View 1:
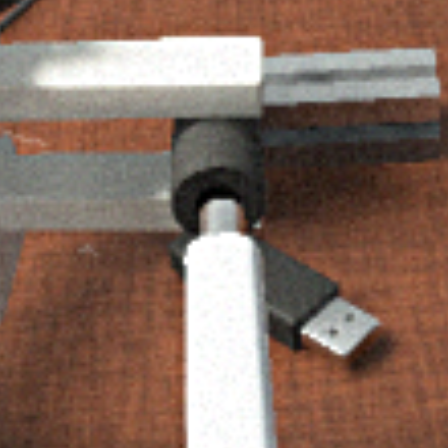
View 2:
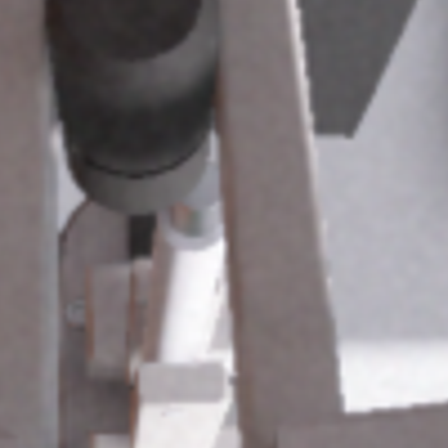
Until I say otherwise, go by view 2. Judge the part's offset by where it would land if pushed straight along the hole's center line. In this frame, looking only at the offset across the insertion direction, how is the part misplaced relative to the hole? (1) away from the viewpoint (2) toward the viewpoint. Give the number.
1
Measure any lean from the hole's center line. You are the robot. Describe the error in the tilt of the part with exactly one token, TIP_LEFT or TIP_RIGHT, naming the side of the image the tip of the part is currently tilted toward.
TIP_RIGHT
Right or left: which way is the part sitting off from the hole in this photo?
right
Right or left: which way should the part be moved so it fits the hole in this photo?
left
